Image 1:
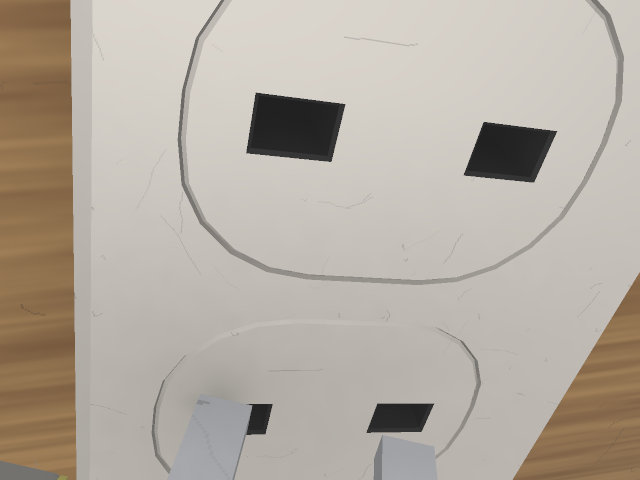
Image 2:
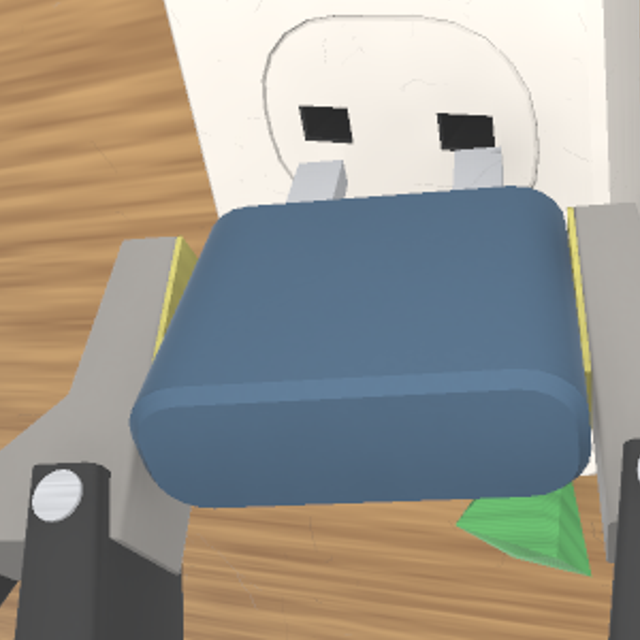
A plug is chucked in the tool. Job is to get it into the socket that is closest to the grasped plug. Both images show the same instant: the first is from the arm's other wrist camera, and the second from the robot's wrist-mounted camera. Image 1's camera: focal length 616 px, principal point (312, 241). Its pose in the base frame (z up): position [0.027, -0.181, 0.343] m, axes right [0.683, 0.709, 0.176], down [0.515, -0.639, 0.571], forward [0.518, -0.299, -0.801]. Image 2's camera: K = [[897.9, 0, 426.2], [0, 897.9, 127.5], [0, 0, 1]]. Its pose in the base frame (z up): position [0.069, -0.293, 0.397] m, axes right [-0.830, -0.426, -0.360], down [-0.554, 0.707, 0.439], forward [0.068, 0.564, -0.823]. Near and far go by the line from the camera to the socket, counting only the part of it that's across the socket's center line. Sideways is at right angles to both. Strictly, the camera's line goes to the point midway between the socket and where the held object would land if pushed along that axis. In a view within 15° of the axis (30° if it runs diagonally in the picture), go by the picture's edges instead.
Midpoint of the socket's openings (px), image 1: (321, 418)
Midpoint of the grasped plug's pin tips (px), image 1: (314, 429)
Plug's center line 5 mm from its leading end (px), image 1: (310, 461)
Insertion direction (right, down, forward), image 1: [-0.18, -0.57, 0.80]
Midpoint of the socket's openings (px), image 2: (393, 128)
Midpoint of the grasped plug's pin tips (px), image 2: (401, 165)
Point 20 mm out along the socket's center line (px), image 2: (331, 199)
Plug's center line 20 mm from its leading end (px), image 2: (386, 254)
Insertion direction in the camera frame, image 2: [0.36, -0.44, 0.82]
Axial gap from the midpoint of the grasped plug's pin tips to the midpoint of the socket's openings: 4.3 mm
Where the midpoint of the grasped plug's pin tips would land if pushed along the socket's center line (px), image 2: (412, 151)
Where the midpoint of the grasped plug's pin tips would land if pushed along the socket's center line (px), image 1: (308, 401)
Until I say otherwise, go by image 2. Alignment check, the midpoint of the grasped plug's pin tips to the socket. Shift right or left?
Left
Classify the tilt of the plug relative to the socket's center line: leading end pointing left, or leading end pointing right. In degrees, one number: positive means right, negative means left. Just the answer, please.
-16
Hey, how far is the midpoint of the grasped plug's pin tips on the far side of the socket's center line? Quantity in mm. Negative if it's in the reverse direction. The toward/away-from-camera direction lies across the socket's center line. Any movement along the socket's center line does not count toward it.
0.8
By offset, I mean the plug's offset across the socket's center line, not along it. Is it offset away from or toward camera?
Away
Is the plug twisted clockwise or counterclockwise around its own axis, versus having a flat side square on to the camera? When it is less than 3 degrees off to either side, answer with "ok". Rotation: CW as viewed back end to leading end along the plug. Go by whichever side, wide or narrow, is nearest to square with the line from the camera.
Counterclockwise
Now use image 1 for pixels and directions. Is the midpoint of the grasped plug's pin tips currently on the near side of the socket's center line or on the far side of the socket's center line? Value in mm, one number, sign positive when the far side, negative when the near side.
-4.0
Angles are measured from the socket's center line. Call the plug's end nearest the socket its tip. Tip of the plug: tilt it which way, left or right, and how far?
15° to the left
